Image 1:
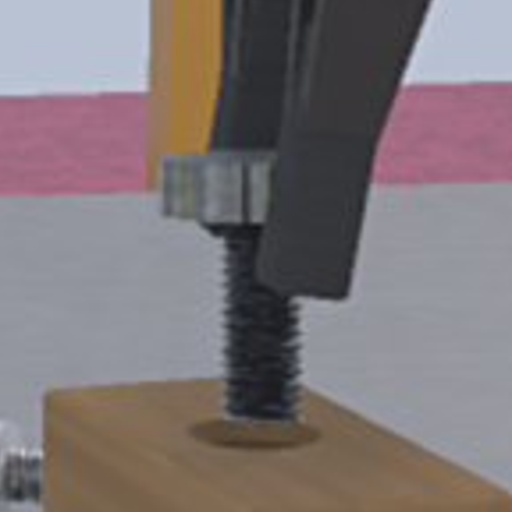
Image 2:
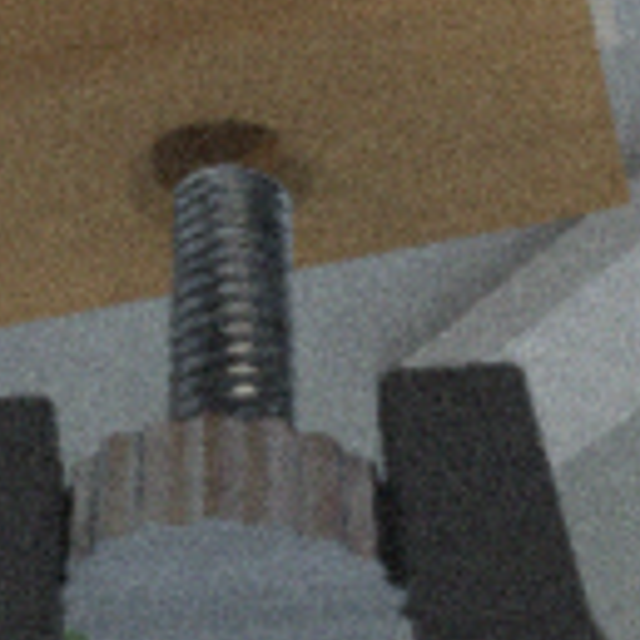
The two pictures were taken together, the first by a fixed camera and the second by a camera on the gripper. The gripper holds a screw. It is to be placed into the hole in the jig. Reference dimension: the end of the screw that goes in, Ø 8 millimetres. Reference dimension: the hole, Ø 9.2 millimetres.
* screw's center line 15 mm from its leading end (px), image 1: (261, 264)
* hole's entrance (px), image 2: (220, 181)
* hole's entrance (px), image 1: (254, 433)
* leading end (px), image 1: (261, 419)
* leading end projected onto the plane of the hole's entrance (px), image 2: (229, 176)
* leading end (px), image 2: (232, 197)
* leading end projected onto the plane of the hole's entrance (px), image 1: (260, 435)
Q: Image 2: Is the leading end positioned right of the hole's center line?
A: yes
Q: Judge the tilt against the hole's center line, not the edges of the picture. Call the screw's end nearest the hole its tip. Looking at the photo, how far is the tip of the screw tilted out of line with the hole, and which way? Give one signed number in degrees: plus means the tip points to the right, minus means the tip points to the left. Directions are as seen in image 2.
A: 6°
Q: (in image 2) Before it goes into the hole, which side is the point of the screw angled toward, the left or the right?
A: It's angled toward the right.
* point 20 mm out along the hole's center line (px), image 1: (259, 230)
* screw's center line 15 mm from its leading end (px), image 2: (232, 421)
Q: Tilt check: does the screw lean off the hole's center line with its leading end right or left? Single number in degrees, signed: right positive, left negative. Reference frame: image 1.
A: 1
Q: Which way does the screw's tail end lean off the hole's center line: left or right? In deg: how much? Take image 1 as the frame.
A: 1 deg left
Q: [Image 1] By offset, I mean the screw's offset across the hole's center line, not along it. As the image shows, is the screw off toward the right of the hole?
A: Yes
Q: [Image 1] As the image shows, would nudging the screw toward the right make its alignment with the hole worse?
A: Yes
